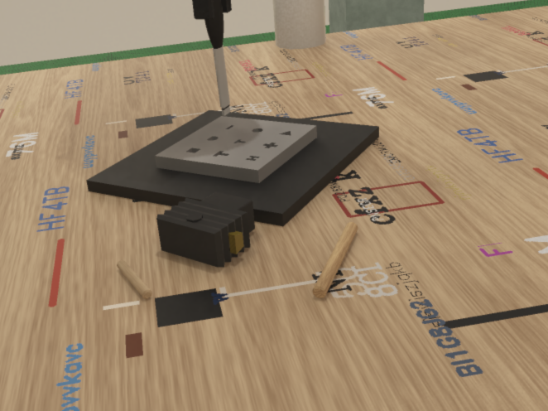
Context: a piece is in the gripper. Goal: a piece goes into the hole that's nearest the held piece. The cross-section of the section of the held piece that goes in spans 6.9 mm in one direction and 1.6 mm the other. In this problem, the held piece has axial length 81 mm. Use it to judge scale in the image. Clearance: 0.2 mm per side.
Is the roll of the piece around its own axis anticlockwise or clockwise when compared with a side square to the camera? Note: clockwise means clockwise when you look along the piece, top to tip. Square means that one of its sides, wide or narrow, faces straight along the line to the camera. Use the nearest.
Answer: Clockwise
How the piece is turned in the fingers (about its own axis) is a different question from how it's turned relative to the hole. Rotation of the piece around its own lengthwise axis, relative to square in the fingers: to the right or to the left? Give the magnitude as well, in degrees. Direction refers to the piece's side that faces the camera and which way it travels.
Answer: Unclear from this view: probably between 14° left and 28° right. I'd look again from closer, or from another side.
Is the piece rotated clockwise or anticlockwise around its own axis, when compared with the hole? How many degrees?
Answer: Hard to tell from this view: somewhere between 36° clockwise and 5° anticlockwise. A closer look or another angle would help.
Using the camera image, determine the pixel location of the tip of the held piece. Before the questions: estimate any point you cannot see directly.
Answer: [226, 113]
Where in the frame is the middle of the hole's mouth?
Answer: [229, 127]
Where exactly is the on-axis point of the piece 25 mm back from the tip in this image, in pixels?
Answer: [221, 74]
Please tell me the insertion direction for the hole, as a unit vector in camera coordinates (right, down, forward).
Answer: [0.09, 0.90, 0.42]
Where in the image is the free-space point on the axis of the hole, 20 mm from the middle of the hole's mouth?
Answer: [226, 95]
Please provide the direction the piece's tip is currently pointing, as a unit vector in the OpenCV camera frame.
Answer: [0.12, 0.88, 0.47]
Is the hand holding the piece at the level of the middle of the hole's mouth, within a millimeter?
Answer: No
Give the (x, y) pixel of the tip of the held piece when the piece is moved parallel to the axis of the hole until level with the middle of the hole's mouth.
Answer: [227, 128]
